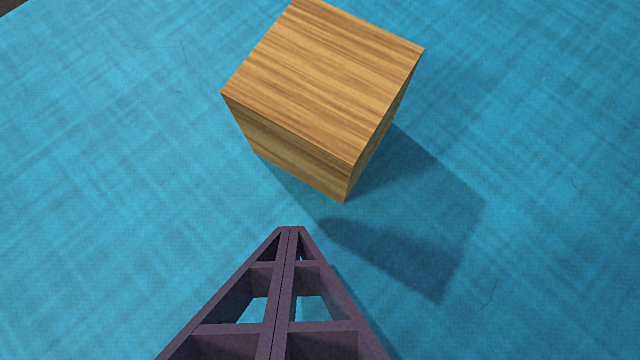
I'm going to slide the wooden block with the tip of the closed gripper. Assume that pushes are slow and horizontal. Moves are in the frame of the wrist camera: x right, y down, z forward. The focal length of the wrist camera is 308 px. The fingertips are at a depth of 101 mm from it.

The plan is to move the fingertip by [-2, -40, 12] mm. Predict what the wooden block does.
It slides, and turns clockwise by about 25° (seen from above).
